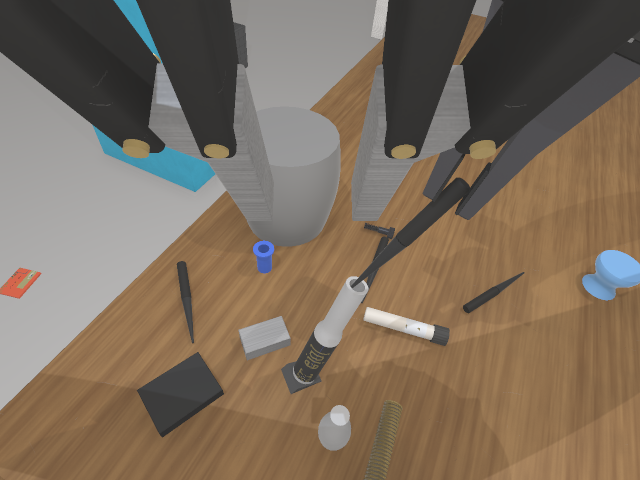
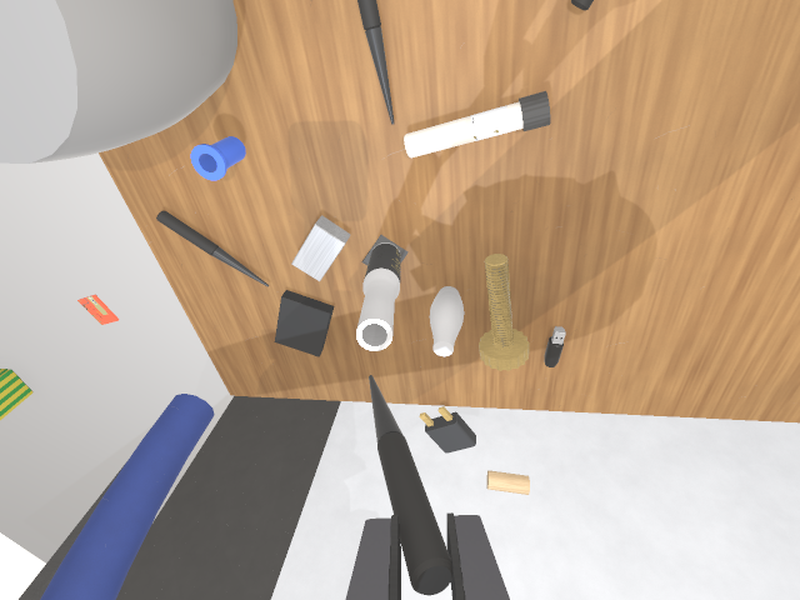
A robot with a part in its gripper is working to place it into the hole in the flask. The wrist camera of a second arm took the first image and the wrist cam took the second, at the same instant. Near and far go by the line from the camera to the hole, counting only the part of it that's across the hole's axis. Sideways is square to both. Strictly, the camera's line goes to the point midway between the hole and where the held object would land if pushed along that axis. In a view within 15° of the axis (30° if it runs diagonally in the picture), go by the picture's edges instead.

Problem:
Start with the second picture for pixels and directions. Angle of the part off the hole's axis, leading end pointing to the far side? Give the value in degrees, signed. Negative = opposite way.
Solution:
9

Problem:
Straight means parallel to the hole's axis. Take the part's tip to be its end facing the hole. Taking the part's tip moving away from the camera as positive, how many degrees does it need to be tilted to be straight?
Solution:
-9°

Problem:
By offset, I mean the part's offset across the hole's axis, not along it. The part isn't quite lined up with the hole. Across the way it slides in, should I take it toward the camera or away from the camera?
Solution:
toward
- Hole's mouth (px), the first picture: (357, 285)
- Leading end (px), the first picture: (352, 286)
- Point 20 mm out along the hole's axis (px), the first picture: (368, 266)
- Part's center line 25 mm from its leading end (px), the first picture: (376, 264)
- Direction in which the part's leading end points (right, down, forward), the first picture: [-0.55, 0.62, 0.56]
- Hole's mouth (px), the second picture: (374, 335)
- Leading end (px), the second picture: (370, 376)
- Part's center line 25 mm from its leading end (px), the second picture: (379, 405)
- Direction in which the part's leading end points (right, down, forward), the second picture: [-0.22, -0.25, 0.94]
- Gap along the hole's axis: 11 mm
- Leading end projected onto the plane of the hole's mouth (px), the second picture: (372, 363)
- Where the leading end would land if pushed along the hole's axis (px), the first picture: (346, 296)
